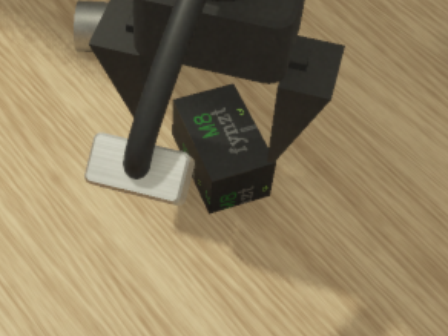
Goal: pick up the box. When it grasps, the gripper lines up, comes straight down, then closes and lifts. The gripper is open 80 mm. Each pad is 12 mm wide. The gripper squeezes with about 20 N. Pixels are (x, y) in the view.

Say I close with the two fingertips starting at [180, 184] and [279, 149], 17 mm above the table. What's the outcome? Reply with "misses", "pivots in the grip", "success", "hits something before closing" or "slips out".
success
